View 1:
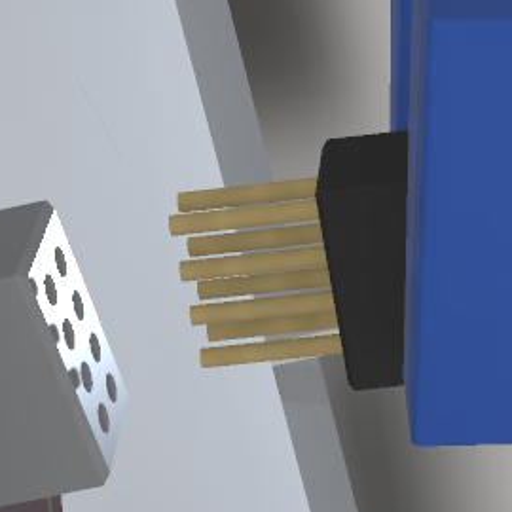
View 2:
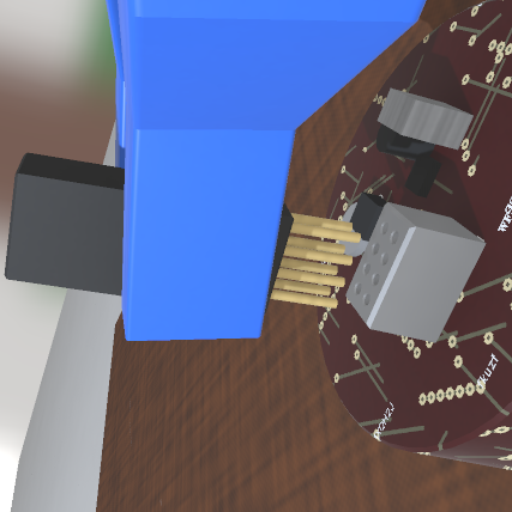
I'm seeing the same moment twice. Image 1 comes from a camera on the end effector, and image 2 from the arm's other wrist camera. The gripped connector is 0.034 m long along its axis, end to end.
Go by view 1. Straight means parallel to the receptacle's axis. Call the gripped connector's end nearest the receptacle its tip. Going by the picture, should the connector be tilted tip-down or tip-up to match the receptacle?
tip-down

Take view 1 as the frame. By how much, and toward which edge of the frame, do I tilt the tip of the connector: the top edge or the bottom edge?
5° toward the bottom edge

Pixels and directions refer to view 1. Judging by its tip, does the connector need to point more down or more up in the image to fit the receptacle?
down

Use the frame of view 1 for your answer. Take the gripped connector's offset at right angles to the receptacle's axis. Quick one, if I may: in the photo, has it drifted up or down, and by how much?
Up, 1.8 mm

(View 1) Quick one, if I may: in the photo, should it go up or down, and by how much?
Down, 1.8 mm

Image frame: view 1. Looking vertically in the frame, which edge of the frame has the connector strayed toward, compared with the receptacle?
The top edge

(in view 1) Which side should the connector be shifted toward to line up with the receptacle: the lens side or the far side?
the lens side

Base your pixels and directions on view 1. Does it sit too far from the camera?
Yes.
